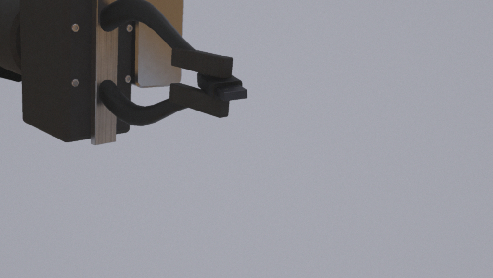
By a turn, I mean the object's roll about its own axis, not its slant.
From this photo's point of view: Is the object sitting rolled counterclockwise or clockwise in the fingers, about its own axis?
Counterclockwise
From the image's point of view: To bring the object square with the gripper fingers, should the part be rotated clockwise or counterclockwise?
Clockwise
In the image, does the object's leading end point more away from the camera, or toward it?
Toward
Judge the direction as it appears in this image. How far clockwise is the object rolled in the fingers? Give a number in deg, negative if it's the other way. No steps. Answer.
-8
